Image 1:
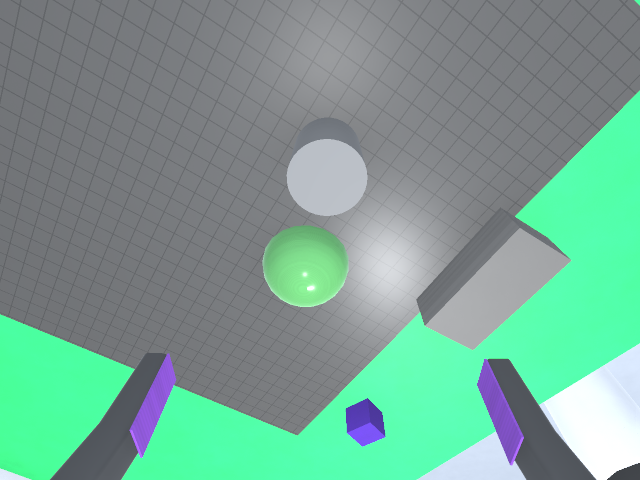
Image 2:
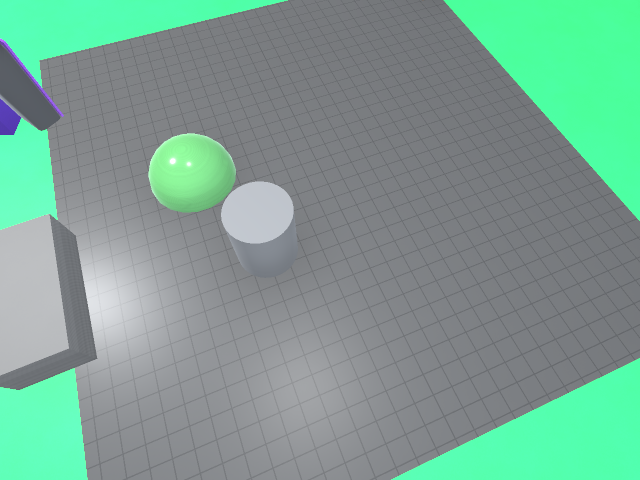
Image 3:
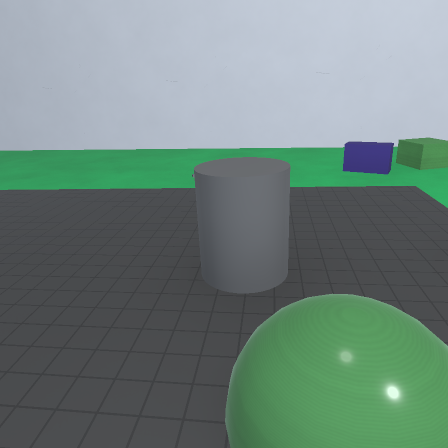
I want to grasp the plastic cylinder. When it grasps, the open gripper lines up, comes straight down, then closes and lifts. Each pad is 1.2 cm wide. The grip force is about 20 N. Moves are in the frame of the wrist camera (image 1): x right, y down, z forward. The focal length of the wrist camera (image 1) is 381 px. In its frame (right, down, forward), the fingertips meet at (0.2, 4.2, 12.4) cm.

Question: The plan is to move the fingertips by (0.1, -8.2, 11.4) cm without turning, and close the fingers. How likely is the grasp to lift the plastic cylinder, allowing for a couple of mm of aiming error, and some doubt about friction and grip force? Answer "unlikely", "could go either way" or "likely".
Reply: likely
